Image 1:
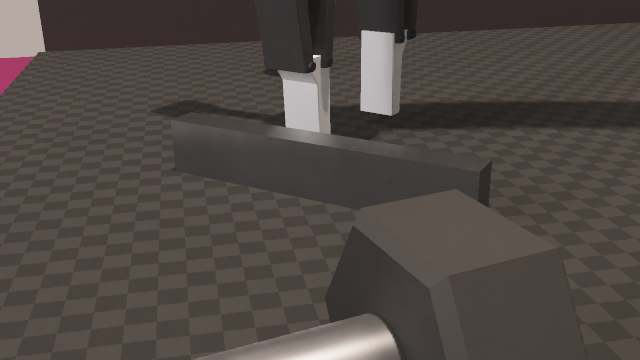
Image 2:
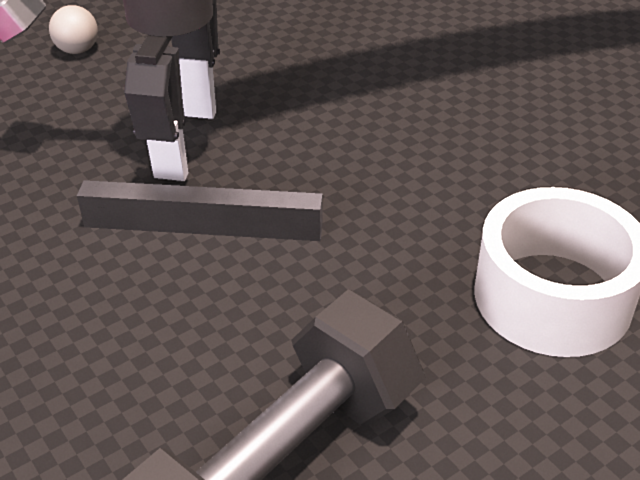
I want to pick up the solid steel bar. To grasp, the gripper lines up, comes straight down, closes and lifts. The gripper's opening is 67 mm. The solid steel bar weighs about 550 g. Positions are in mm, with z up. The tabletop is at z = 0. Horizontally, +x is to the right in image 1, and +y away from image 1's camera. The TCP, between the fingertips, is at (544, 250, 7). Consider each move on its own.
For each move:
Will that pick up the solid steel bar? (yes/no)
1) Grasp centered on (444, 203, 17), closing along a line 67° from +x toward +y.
no
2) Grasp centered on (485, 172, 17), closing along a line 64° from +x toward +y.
yes
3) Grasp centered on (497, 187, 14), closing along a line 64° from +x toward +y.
yes
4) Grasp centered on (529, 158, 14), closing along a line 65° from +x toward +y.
yes
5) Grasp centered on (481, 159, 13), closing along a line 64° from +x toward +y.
no
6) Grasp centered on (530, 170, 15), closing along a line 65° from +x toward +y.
yes
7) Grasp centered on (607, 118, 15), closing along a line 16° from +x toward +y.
no
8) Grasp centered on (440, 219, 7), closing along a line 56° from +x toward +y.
no
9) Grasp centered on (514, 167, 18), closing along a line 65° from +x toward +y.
yes
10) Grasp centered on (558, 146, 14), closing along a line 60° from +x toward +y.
yes
